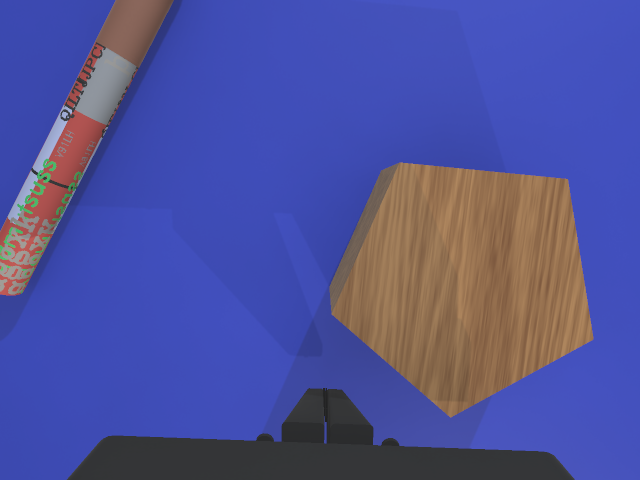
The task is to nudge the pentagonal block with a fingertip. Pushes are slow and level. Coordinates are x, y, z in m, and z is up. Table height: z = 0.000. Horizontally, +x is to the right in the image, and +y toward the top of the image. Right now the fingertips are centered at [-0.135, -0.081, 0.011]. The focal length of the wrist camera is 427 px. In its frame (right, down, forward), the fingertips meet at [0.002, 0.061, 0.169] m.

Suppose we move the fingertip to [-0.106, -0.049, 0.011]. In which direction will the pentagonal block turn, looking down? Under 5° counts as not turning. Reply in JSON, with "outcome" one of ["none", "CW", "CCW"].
{"outcome": "none"}

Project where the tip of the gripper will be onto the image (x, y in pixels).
[400, 315]

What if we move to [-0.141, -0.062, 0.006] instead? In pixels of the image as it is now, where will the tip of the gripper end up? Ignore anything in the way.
[311, 343]

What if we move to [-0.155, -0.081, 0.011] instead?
[275, 394]

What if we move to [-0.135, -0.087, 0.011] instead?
[324, 408]

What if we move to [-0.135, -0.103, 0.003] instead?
[324, 434]
